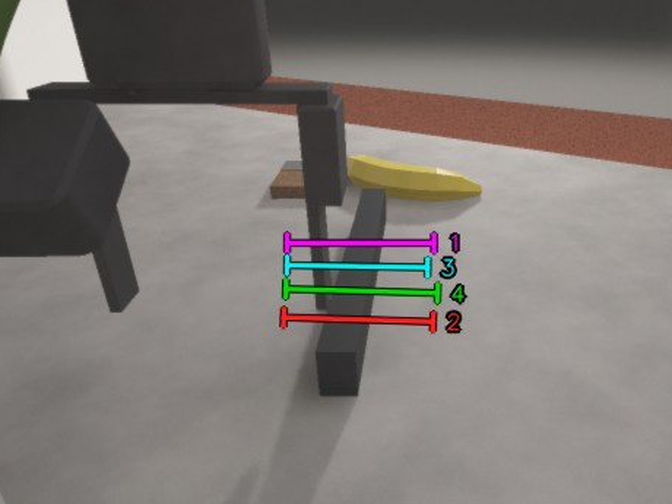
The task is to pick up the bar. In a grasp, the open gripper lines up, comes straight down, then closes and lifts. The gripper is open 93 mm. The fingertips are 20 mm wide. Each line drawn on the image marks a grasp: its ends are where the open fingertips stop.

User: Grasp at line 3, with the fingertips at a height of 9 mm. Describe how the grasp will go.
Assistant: It's held firmly, and lifts cleanly.
